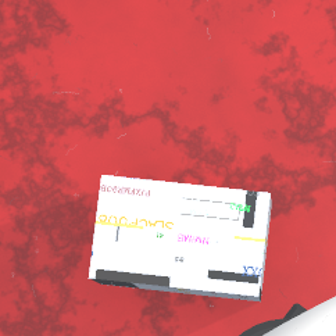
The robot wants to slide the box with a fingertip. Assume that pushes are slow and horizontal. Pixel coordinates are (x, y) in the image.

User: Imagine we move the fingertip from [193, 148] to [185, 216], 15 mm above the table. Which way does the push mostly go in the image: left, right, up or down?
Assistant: down

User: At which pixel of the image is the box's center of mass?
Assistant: [183, 239]

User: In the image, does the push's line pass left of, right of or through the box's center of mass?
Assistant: Through it

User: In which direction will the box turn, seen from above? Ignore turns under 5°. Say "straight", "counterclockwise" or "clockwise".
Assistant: straight
